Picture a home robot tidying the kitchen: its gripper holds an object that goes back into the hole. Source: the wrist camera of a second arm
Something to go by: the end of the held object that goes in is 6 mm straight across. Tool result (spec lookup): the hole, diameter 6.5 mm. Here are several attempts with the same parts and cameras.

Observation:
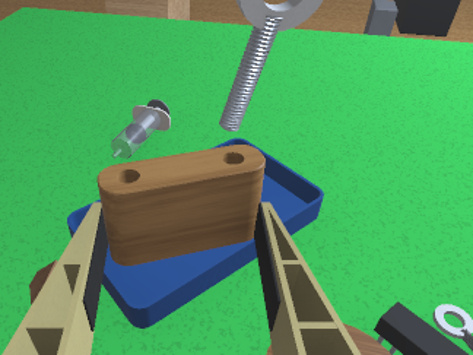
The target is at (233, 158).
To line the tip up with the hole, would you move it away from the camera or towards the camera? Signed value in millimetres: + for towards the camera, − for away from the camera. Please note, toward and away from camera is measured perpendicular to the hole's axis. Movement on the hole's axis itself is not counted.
-0.4
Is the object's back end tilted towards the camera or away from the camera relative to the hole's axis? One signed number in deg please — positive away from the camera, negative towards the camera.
-3
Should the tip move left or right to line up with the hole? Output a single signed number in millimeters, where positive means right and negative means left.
1.8
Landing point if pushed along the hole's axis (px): (227, 158)
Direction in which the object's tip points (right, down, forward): [-0.23, 0.72, 0.66]

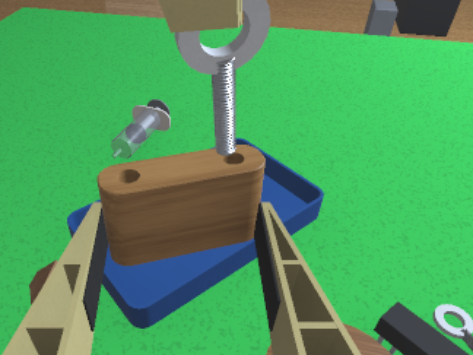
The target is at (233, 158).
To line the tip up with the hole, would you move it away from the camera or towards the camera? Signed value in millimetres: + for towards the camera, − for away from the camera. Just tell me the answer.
1.4
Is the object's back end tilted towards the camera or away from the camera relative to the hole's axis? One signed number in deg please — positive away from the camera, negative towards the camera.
-14
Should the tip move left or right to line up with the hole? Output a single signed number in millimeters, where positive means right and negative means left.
2.3
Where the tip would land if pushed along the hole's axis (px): (225, 155)
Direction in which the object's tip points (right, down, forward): [0.10, 0.62, 0.78]

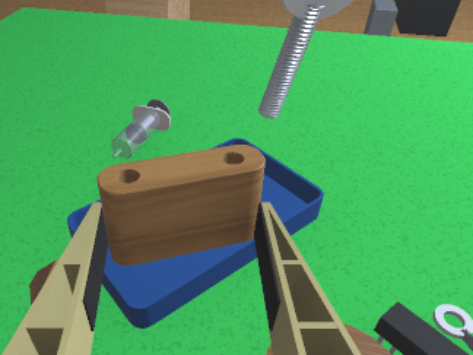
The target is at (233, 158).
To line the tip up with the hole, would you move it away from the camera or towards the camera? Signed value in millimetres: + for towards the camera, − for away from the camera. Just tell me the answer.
4.3
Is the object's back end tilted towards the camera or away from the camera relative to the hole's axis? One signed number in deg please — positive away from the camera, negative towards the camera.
-9
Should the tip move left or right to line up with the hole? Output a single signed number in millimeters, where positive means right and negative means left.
-8.7
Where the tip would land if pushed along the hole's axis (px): (263, 152)
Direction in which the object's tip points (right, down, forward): [-0.16, 0.66, 0.74]

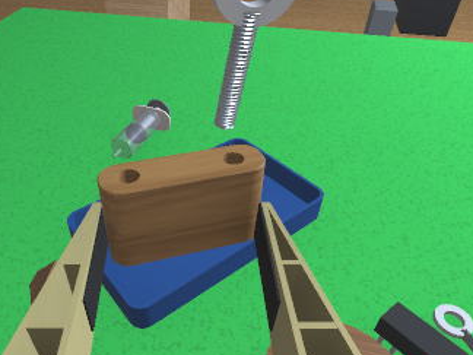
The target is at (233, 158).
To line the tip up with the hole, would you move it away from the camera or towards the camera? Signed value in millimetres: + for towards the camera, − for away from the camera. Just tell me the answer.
2.2
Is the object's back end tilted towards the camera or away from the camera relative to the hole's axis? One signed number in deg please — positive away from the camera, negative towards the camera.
-1
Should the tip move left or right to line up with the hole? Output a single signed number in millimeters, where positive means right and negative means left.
3.1
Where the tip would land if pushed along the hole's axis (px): (222, 153)
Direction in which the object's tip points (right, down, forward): [-0.12, 0.76, 0.64]

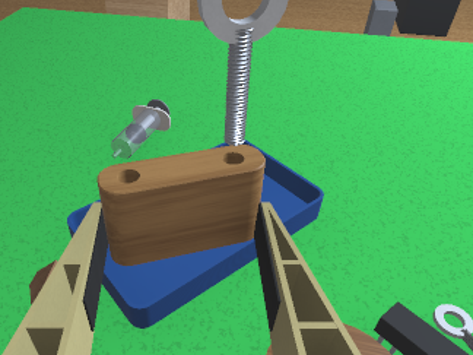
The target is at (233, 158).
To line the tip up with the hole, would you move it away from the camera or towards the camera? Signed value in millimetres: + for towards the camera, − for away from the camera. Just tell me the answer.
0.0
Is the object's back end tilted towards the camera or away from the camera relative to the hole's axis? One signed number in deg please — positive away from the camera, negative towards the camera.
0
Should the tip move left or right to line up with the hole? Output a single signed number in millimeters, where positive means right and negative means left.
0.0
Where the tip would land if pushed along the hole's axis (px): (233, 158)
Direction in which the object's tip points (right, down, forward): [0.02, 0.79, 0.61]

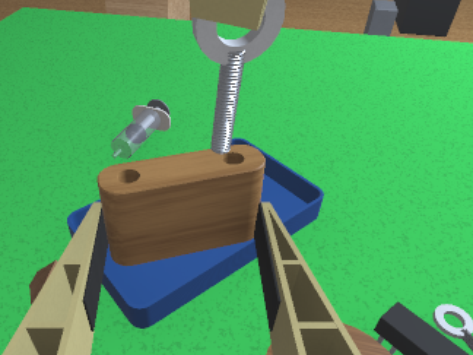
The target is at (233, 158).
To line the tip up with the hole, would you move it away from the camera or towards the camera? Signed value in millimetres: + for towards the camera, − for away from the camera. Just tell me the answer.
2.0
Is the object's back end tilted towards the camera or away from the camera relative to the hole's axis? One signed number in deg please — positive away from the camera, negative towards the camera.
-7
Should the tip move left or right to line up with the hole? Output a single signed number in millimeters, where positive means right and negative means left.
3.9
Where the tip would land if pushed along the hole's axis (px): (220, 154)
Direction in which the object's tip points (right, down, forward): [-0.04, 0.70, 0.71]

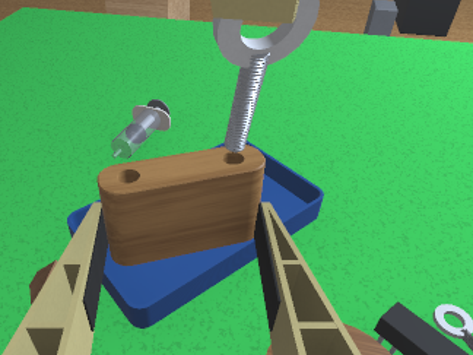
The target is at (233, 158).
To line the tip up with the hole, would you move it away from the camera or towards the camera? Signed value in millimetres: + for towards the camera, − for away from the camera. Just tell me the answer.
-3.2
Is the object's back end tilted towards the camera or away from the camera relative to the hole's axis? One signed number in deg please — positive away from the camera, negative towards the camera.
-17
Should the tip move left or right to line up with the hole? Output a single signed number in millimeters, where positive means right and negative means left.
-0.1
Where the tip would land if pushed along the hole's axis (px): (233, 164)
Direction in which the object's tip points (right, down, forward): [-0.05, 0.57, 0.82]

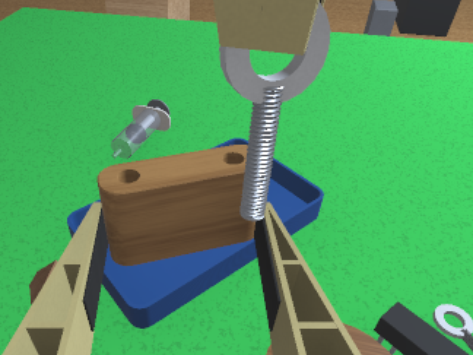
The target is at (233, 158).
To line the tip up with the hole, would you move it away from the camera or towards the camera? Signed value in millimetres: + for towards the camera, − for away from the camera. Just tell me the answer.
-26.7
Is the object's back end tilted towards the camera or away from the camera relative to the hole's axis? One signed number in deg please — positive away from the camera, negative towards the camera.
7
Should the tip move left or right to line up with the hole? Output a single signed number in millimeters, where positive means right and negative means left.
-6.1
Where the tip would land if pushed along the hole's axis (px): (251, 221)
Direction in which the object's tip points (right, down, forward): [-0.02, 0.86, 0.51]
